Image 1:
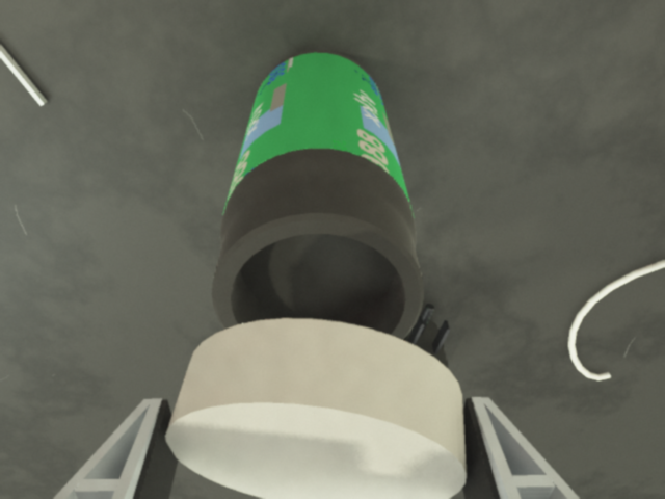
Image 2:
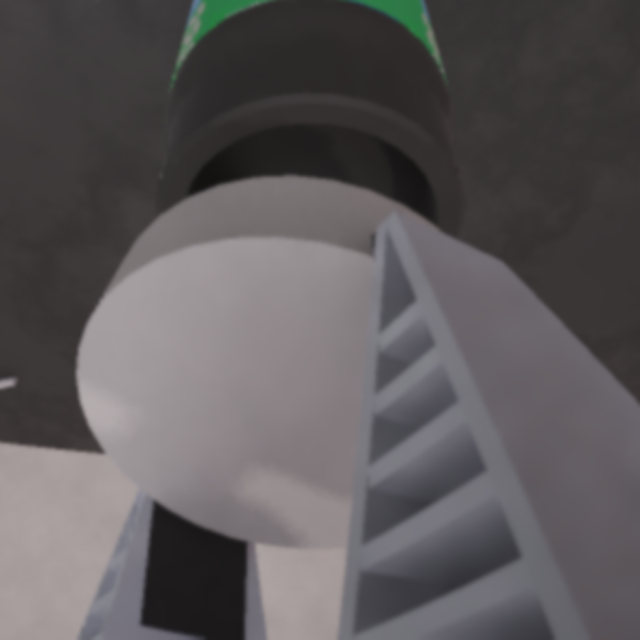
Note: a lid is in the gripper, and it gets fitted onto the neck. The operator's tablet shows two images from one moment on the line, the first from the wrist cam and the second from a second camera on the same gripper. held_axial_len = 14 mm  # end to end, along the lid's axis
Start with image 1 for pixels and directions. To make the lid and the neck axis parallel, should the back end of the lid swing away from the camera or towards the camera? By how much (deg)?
Towards, 13 deg
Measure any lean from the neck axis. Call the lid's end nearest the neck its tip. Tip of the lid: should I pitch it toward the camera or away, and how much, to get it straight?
Away, 13°
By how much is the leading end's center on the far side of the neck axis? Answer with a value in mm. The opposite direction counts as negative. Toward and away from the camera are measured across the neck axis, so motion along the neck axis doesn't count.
1.2
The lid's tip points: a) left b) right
b
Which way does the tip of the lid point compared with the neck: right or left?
Right
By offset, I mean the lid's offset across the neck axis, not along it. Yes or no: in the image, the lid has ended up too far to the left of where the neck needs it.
No
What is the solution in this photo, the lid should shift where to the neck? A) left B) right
A
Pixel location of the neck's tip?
(318, 305)
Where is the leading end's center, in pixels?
(323, 392)
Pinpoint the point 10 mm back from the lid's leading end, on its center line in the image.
(316, 446)
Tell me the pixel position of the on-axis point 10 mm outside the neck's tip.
(318, 338)
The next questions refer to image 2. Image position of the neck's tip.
(310, 227)
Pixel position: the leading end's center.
(299, 348)
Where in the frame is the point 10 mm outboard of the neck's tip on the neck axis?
(311, 276)
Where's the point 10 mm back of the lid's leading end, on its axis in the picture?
(289, 400)
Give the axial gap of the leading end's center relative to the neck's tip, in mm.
22.7 mm
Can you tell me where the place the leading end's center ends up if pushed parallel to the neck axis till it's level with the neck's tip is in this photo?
(299, 228)
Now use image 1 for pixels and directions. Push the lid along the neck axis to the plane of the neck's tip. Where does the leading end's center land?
(323, 309)
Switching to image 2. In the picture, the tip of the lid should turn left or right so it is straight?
left
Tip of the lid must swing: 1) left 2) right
1
